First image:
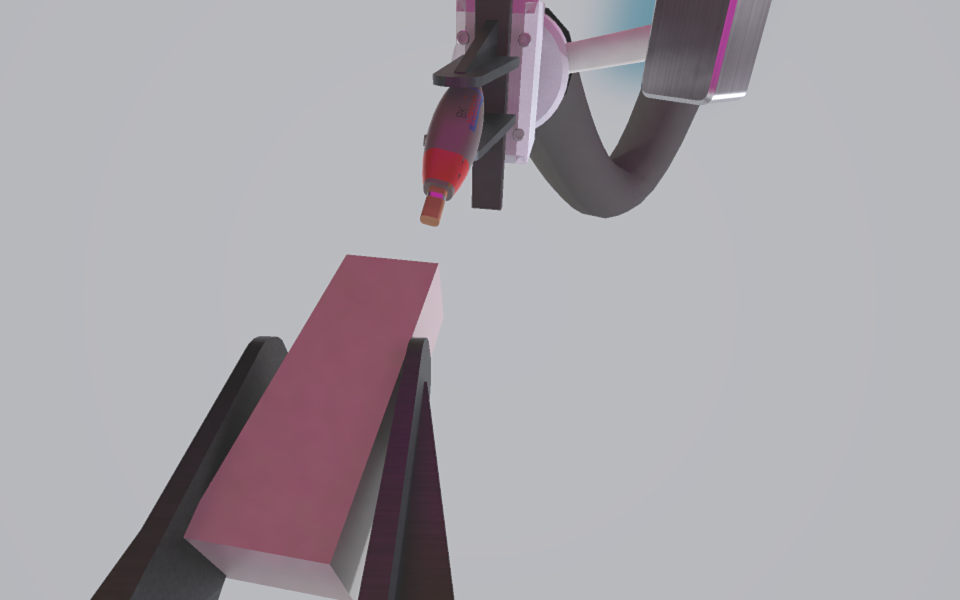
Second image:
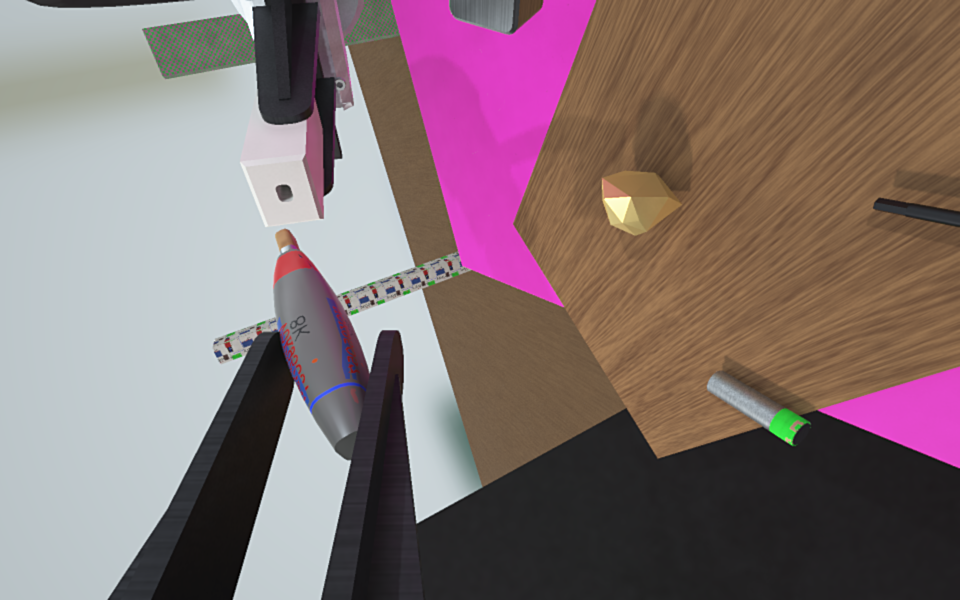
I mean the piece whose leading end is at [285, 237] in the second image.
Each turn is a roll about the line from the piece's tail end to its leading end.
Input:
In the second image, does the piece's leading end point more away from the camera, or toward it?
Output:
Away
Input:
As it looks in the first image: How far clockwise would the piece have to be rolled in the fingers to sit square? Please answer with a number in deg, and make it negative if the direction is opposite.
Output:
-14
